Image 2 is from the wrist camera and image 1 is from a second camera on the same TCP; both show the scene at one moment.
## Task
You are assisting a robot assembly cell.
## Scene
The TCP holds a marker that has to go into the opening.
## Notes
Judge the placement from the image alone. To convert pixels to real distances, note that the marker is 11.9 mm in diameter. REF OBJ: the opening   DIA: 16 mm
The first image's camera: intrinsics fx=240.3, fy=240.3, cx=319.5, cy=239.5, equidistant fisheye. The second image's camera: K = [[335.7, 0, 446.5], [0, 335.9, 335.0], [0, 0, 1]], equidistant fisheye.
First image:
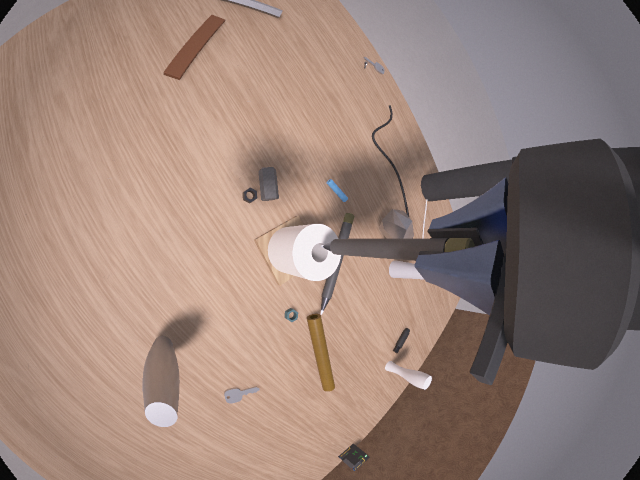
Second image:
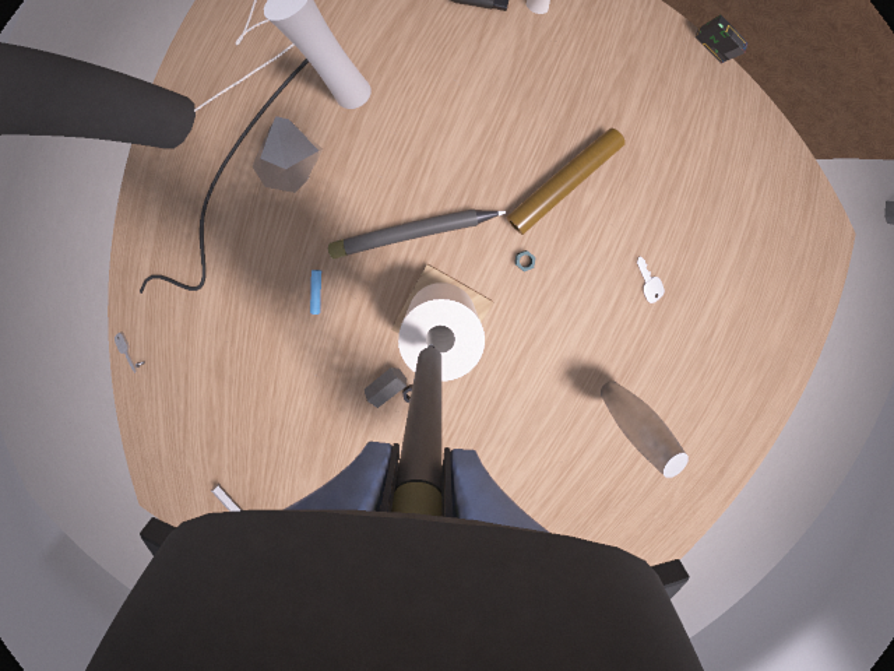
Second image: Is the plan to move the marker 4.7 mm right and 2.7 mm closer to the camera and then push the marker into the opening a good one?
Yes. It's already straight, so go ahead.
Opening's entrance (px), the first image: (319, 252)
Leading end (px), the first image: (321, 246)
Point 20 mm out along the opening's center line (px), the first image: (334, 253)
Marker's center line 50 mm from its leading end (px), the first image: (364, 247)
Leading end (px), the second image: (431, 344)
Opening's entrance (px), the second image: (440, 339)
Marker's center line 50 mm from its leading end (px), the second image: (427, 387)
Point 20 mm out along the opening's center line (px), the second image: (440, 352)
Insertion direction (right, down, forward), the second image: [-0.01, -0.31, 0.95]
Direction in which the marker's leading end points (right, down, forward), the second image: [-0.01, -0.31, 0.95]
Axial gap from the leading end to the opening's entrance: 1.7 mm
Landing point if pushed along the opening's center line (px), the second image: (431, 343)
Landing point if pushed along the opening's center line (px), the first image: (320, 246)
